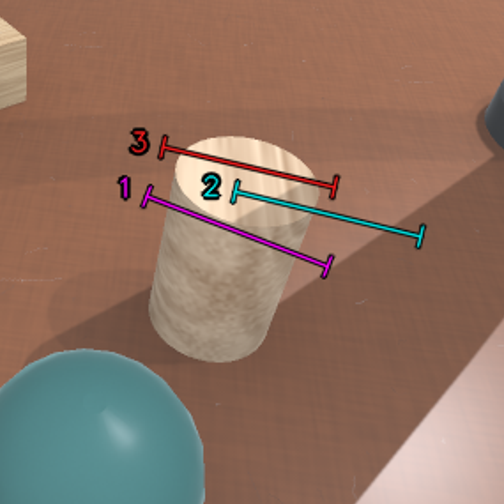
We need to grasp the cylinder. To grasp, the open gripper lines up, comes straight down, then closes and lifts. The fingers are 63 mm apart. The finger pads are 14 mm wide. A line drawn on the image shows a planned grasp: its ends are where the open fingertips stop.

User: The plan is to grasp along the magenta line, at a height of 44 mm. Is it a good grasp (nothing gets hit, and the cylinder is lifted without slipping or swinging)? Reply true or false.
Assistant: true
